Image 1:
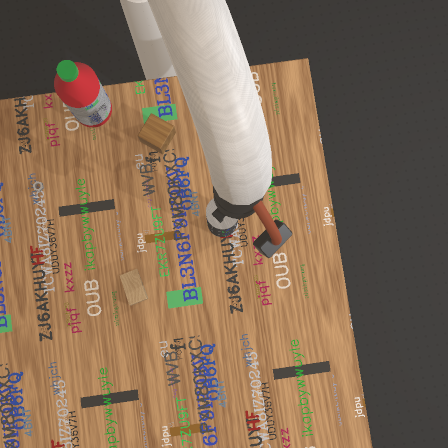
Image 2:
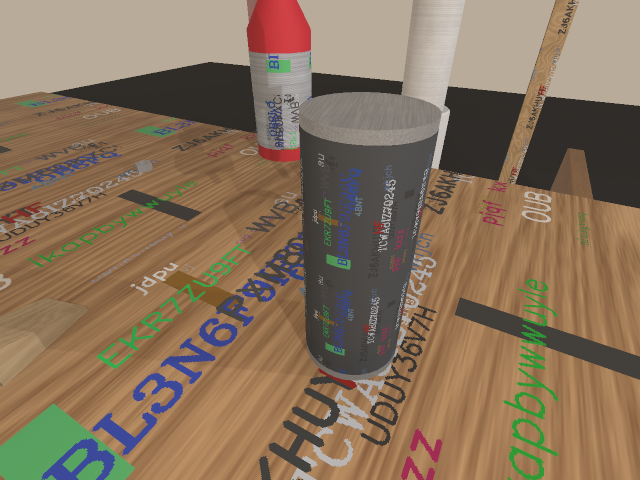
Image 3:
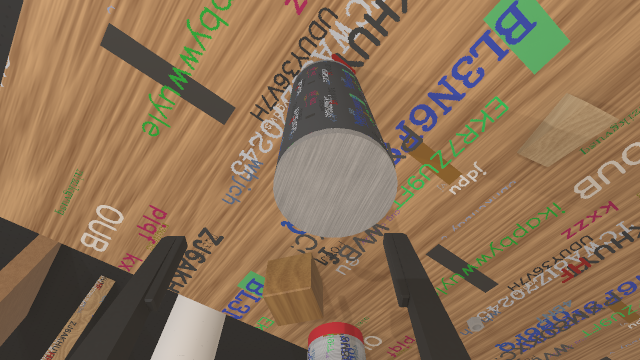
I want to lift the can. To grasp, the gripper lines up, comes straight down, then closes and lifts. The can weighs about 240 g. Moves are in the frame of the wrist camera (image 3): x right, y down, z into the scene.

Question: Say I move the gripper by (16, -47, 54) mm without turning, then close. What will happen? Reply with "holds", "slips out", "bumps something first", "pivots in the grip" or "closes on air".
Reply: slips out
